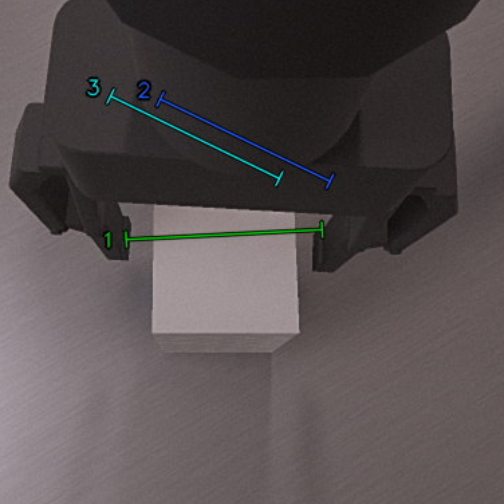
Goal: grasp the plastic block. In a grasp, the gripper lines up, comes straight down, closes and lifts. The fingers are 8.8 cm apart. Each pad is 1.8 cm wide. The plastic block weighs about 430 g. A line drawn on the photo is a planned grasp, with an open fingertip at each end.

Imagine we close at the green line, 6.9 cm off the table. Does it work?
Yes.
